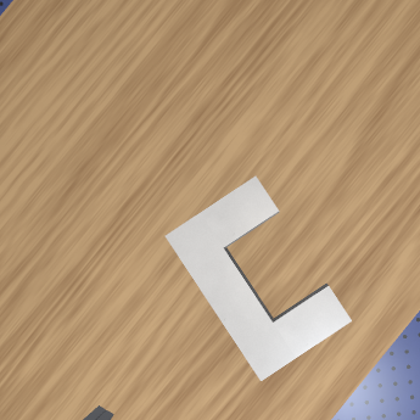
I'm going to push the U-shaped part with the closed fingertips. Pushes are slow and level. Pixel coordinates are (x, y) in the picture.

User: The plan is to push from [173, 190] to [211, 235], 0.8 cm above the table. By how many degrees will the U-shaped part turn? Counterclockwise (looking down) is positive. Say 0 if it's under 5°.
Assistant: 0
